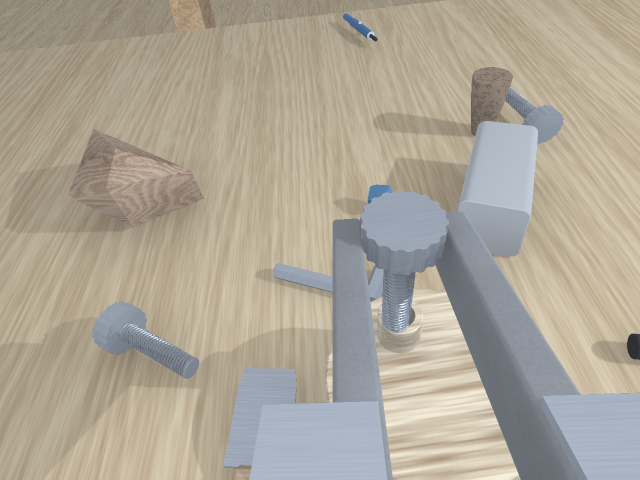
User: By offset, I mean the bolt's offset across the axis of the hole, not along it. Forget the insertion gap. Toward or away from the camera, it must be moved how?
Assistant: Away from the camera
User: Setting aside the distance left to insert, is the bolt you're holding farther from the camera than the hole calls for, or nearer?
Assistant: Nearer
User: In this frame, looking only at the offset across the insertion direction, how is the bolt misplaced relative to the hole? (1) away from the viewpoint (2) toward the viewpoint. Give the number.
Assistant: 2
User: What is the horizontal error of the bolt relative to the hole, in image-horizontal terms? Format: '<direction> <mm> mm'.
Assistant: left 1.6 mm
